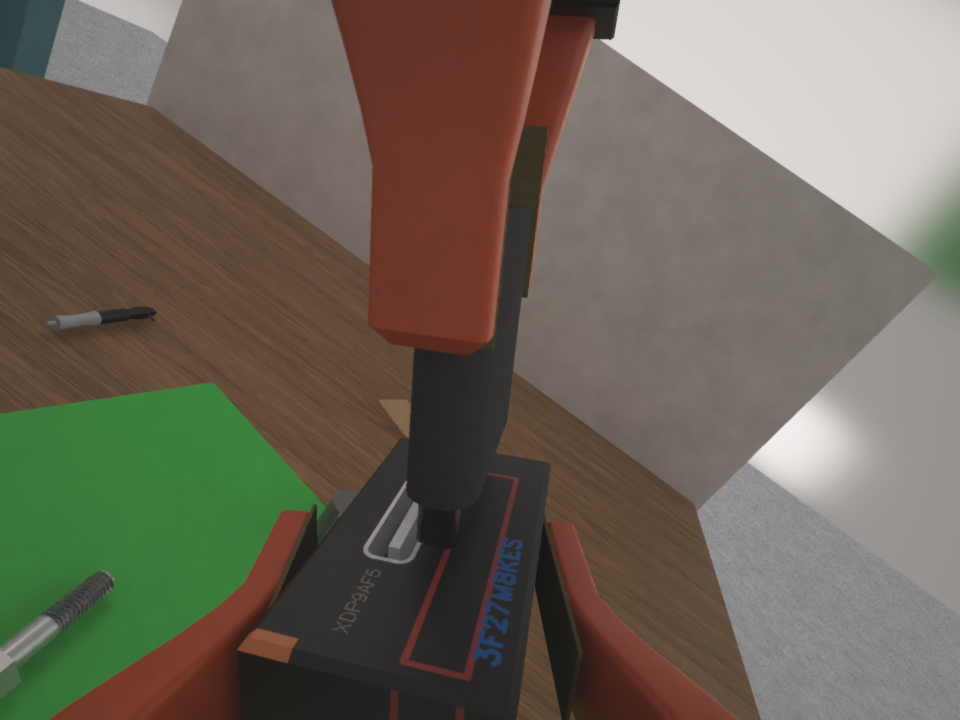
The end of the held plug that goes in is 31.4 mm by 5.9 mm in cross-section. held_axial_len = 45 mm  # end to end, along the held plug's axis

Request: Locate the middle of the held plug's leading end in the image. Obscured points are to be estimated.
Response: (460, 488)
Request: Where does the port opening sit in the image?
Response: (420, 496)
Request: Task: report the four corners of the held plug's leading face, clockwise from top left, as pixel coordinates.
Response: (464, 444), (494, 449), (455, 551), (413, 543)
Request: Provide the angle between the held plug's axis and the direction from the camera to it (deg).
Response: 58.6°
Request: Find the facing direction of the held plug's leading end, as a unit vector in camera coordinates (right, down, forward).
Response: [-0.09, 0.95, 0.30]
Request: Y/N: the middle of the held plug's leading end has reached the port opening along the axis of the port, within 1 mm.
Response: No
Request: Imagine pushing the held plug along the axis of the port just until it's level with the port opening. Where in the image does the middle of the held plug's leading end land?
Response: (459, 504)
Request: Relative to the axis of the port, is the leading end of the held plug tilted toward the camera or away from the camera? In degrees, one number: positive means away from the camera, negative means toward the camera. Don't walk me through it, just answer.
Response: -1.1
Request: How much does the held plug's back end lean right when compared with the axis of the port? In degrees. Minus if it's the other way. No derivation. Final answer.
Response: 0.3
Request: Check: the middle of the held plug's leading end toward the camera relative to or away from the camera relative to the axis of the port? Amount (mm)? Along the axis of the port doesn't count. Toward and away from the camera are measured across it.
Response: Toward, 1.7 mm
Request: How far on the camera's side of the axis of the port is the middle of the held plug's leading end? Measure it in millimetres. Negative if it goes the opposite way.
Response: 1.7
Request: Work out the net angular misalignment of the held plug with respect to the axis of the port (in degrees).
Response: 1.1°
